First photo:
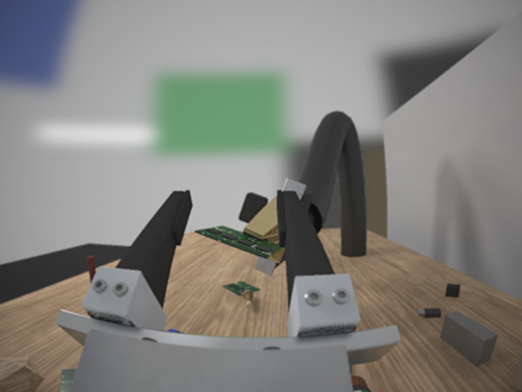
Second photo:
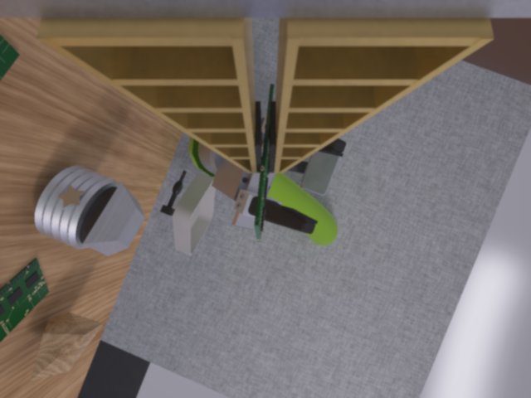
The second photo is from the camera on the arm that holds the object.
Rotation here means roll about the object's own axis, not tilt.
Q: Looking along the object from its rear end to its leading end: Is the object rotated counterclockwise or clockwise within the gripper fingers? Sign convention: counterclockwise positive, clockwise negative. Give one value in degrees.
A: -6

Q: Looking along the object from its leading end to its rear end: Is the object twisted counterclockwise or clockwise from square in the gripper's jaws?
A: counterclockwise

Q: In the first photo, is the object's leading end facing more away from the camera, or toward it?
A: toward

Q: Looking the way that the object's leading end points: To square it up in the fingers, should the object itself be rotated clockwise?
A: no

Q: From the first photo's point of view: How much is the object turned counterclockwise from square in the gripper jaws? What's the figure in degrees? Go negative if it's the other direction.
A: 6
